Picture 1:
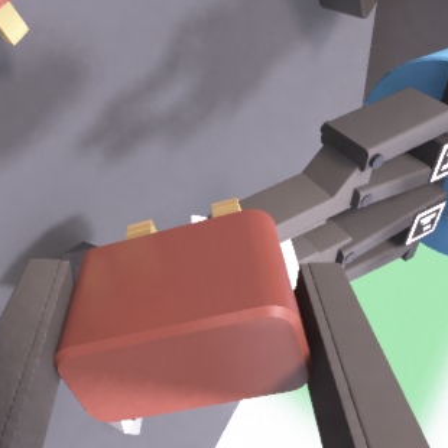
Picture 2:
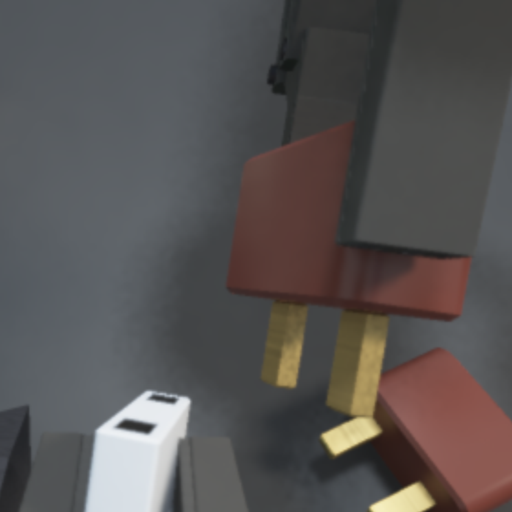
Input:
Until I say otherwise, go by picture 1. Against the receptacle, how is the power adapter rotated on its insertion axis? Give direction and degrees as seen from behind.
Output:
Anticlockwise 28°
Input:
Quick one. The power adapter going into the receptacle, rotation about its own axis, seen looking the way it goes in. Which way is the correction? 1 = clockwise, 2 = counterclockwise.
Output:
1
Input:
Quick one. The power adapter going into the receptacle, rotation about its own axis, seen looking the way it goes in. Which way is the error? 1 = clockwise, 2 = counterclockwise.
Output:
2
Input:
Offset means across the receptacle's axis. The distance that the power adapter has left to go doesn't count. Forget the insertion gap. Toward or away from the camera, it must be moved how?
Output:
Away from the camera
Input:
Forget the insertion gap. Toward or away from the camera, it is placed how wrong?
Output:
Too much toward the camera
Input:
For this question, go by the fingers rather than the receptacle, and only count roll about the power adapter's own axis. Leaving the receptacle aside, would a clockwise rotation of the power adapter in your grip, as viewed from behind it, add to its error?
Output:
No
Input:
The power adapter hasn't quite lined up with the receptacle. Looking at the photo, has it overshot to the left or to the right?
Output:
It has overshot to the left.
